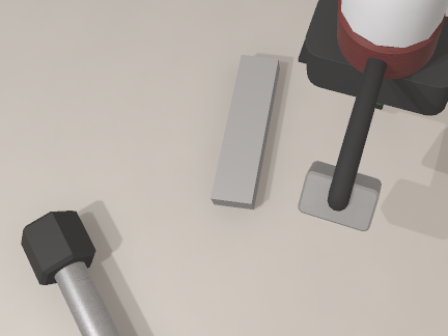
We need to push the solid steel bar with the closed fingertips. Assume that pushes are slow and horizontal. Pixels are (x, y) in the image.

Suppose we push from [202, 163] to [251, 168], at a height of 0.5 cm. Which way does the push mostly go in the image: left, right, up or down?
right

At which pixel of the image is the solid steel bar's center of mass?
[247, 129]

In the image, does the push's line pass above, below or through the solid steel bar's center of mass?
Below it

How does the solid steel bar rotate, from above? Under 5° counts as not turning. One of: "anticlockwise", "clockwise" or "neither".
anticlockwise
